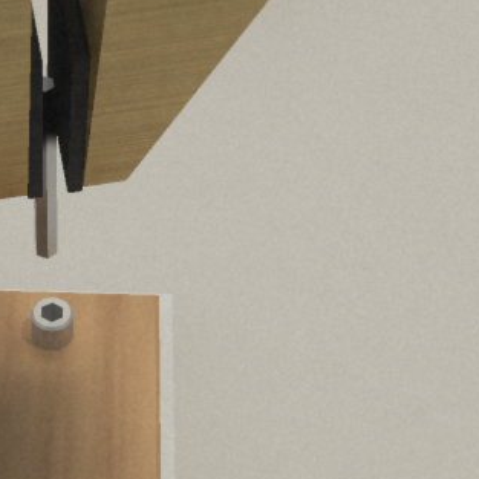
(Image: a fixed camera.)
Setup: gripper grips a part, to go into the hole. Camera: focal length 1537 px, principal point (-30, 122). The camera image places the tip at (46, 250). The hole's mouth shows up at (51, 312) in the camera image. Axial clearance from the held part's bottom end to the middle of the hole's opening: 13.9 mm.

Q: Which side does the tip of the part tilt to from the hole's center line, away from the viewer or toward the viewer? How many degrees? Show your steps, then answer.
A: Tip at (46, 250)
30 mm back along its center line: (43, 93)
If it were straight, that would be at (41, 92)
The difference has a component of 1.3 px toward the viewer
At about 5.5 px/mm, that's 1.3 / 5.5 = 0.2 mm
Its tail end leans asin(0.2 / 30) = 0° that way
Answer: 0 deg

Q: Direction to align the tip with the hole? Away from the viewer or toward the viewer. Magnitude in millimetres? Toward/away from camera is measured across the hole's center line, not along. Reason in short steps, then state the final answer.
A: Tip at (46, 250), hole at (51, 312)
Gap along the axis ≈ 13.9 mm
Pushed straight in, it lands at (47, 313)
Its miss has a component of 1.5 px toward the viewer
Scale that way ≈ 5.45 px/mm
Offset = 1.5 / 5.45 = 0.3 mm
Answer: 0.3 mm away

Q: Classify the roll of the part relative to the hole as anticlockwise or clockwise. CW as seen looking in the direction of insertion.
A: Anticlockwise

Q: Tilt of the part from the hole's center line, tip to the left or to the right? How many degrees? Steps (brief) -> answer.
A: Tip at (46, 250)
30 mm back along its center line: (43, 93)
If it were straight, that would be at (41, 92)
The difference has a component of 2.4 px to the right
At about 8.04 px/mm, that's 2.4 / 8.04 = 0.3 mm
Its tail end leans asin(0.3 / 30) = 1° that way, so its tip points to the left
Answer: 1 deg left

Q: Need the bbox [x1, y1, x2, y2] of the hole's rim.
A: [40, 303, 63, 321]

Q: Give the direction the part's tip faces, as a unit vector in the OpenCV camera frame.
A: [0.04, 0.71, 0.70]

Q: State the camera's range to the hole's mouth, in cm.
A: 22.4 cm

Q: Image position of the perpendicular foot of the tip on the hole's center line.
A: (50, 249)
